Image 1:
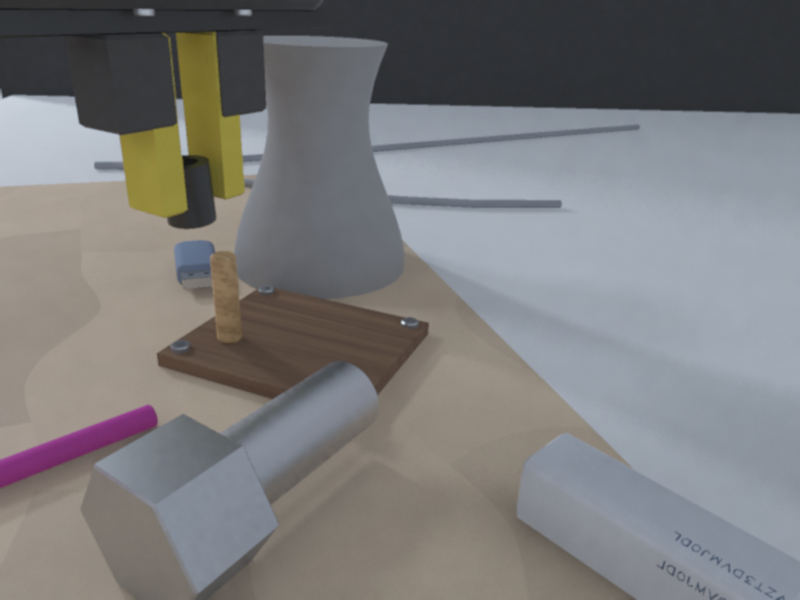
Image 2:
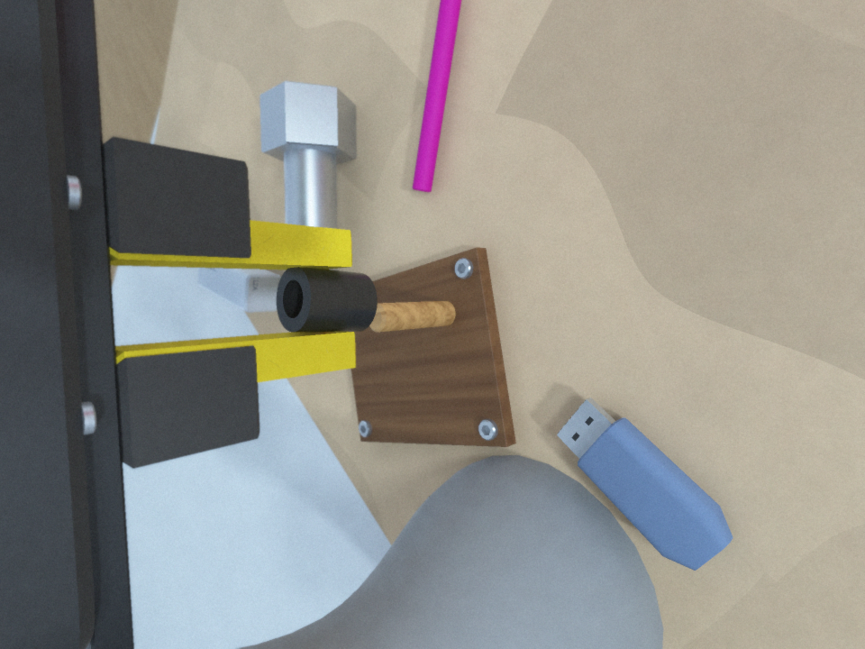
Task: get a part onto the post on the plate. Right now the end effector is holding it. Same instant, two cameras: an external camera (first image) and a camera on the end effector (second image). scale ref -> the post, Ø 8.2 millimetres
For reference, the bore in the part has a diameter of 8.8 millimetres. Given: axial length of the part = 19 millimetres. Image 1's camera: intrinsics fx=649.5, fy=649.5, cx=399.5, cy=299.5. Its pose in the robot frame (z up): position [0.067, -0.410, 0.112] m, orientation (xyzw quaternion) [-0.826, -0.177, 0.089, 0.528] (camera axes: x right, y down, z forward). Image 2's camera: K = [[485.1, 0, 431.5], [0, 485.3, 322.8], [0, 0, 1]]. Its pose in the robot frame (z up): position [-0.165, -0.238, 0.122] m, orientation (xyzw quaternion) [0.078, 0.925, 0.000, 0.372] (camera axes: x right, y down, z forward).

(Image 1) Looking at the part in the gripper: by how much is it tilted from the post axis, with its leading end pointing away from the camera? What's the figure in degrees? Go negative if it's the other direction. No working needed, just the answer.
3
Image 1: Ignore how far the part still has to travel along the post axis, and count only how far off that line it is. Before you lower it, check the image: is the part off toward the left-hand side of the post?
Yes
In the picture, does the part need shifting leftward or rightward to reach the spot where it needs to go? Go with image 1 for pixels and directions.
It needs shifting rightward.
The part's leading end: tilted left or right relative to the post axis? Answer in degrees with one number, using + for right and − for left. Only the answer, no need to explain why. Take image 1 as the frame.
3
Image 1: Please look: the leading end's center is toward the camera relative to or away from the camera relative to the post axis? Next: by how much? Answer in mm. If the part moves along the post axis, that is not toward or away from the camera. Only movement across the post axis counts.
3 mm away
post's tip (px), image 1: (222, 254)
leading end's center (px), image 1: (192, 220)
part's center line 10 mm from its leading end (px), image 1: (187, 190)
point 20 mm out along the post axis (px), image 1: (218, 194)
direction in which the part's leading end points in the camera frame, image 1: [-0.01, 0.88, 0.48]
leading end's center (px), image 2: (359, 302)
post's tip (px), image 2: (374, 317)
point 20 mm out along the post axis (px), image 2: (313, 321)
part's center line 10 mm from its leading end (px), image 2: (326, 300)
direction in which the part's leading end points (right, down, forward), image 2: [0.69, 0.01, 0.72]
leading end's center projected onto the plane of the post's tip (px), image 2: (391, 301)
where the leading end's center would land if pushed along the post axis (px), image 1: (195, 253)
